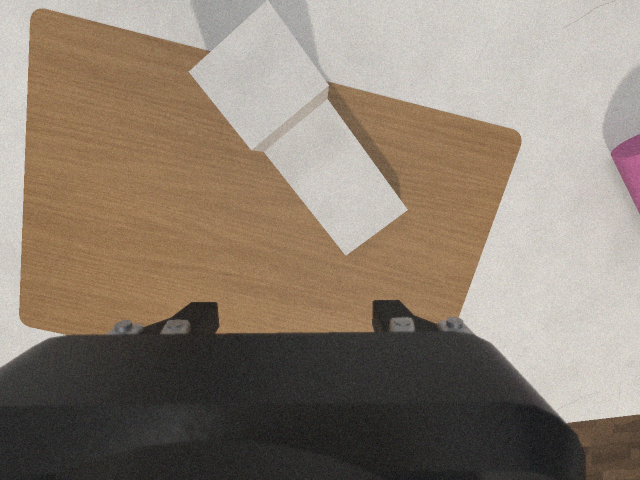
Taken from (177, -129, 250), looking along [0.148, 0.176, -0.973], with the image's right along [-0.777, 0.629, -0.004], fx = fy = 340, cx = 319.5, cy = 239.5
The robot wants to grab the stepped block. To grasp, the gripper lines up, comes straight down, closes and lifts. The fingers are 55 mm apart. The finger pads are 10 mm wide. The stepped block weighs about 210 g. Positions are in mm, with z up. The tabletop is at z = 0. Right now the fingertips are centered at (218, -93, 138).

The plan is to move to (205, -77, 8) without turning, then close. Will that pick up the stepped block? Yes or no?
No
